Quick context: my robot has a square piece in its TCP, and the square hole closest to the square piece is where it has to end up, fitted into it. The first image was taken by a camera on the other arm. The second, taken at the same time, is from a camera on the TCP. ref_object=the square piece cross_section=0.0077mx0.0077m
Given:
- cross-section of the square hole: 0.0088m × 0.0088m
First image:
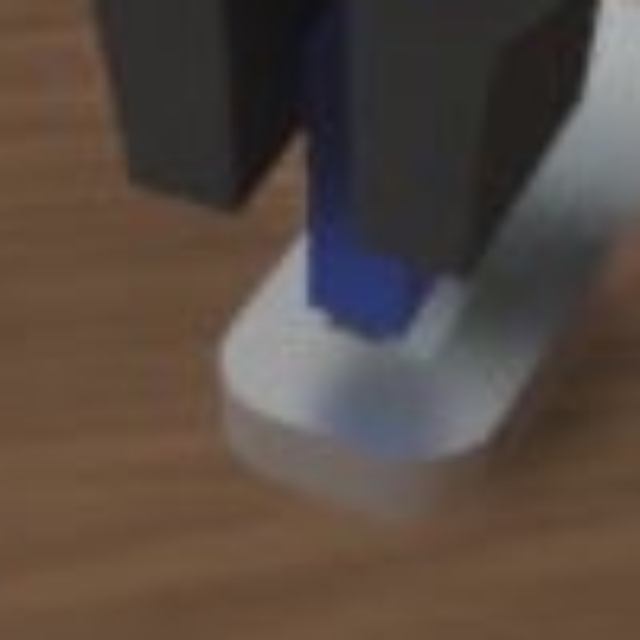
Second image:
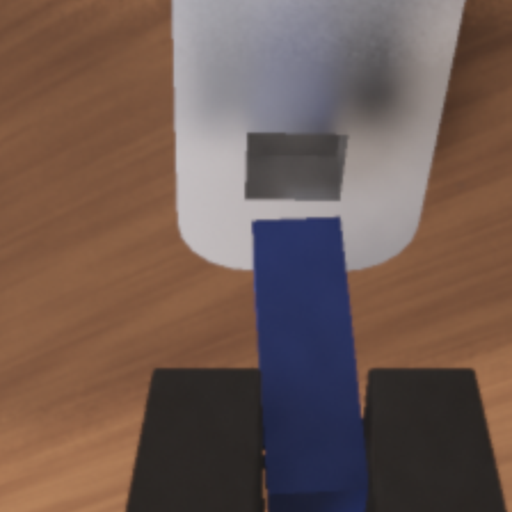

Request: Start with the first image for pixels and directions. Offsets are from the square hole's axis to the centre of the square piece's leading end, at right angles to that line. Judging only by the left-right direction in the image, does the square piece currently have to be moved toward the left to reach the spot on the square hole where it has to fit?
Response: No
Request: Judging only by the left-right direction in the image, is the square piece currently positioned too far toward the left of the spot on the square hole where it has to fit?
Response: Yes
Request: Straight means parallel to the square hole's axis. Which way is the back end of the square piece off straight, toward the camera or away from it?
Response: Toward the camera, by 3.8°.
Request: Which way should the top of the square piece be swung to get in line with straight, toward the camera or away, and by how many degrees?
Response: Away from the camera, 3.8°
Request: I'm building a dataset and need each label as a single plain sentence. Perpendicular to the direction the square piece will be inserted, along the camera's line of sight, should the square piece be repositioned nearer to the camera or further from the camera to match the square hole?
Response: It should be repositioned further from the camera.
